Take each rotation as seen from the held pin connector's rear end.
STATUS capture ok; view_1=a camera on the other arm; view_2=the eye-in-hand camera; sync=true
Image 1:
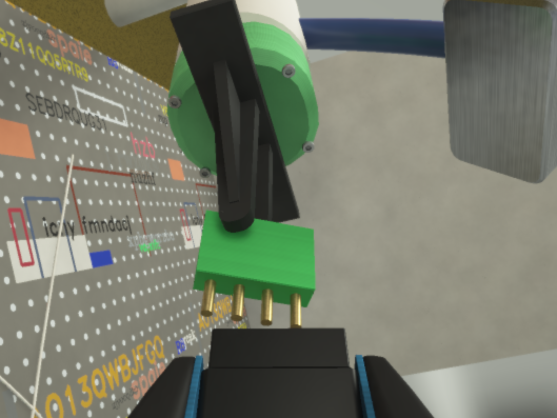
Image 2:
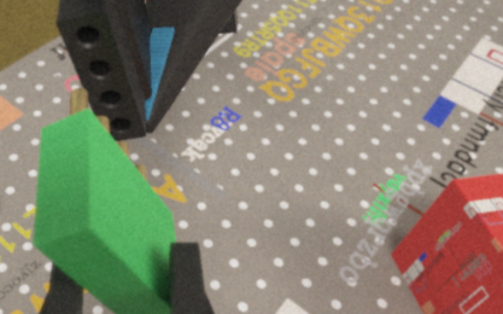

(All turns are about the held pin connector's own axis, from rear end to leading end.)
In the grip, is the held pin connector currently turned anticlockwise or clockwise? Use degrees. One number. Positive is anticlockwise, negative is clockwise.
28
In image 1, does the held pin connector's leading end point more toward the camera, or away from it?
Toward
